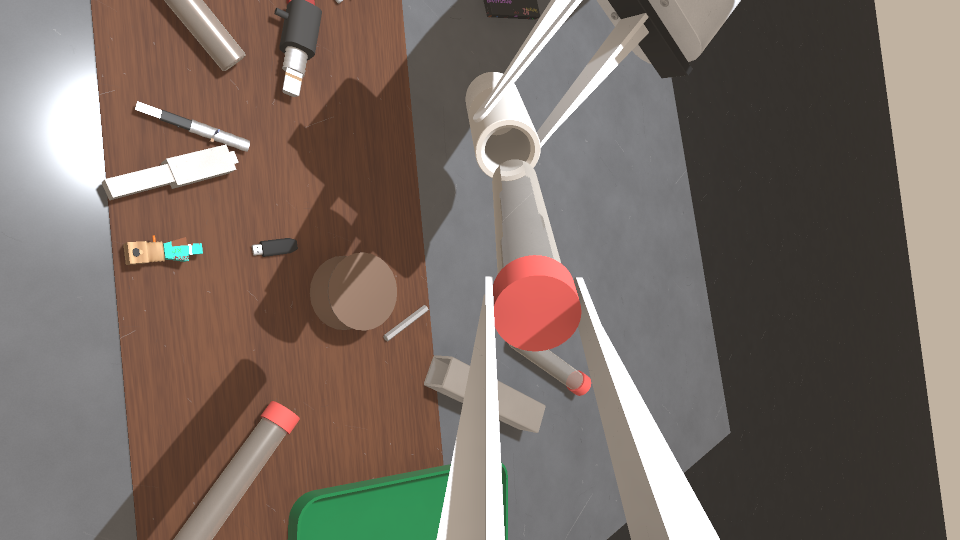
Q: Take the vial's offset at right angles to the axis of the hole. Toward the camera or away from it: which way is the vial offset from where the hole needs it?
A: Away
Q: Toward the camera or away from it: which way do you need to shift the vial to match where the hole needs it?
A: Toward
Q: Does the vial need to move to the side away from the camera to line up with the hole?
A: No
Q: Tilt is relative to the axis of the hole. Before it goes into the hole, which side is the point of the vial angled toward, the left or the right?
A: It's angled toward the right.
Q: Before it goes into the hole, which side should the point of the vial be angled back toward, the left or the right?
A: It should be angled back toward the left.
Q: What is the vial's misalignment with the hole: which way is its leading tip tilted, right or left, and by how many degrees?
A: Right, 2.2 degrees
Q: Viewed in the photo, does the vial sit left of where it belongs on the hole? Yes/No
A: Yes
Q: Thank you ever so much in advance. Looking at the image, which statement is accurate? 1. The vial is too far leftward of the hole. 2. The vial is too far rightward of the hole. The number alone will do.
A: 1
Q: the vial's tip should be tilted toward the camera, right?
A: yes
